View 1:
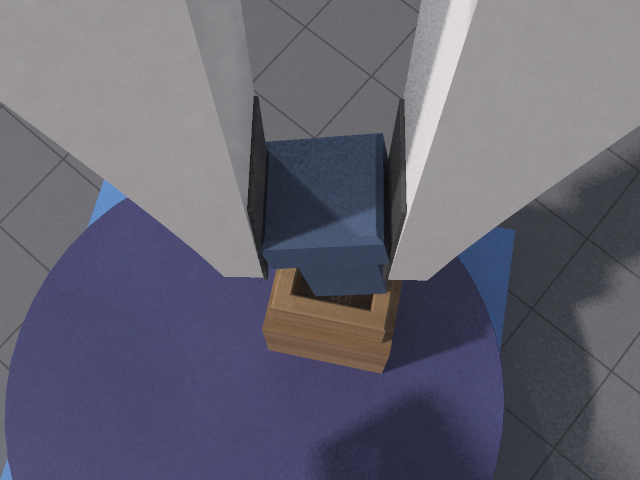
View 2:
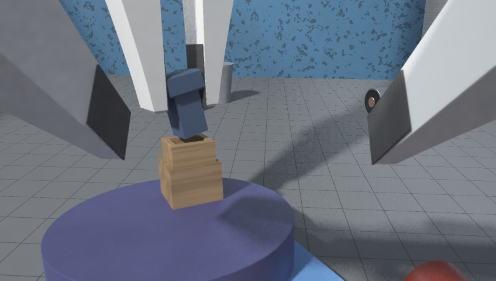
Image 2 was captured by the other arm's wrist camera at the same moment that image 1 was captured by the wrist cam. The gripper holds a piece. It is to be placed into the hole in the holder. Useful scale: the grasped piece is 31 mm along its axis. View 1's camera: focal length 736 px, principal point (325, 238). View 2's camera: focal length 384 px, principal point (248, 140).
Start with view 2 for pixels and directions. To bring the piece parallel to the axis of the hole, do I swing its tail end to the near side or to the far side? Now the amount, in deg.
3° to the far side
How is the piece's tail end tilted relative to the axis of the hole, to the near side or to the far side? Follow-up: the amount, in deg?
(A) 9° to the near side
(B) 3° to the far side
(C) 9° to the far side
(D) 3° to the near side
D
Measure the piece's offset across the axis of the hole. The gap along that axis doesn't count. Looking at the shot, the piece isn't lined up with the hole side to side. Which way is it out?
Right
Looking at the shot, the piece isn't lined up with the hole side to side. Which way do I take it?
Left
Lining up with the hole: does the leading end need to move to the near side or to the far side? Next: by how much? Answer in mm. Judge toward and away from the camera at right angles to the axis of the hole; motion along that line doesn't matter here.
0.7 mm to the near side
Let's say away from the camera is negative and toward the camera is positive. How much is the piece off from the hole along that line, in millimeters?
-0.7 mm
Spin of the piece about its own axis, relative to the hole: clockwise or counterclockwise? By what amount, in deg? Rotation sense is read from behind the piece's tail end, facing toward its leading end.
11° counterclockwise
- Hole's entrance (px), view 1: (339, 264)
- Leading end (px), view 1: (351, 261)
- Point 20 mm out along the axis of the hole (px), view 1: (342, 225)
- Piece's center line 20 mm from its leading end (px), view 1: (332, 217)
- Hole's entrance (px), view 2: (187, 138)
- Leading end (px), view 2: (190, 132)
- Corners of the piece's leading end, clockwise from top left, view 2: (173, 135), (195, 127), (208, 130), (185, 139)
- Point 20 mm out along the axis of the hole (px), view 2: (184, 99)
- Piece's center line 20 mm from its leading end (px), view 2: (180, 94)
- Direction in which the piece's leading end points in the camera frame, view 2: [0.20, 0.93, 0.31]
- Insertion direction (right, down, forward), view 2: [0.03, 0.97, 0.24]
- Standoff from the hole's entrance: 2.8 mm
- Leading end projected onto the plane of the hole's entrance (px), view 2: (191, 138)
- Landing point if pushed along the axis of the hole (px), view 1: (350, 266)
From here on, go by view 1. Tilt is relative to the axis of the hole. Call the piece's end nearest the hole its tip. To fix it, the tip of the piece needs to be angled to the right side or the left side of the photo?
It needs to be angled to the left side.
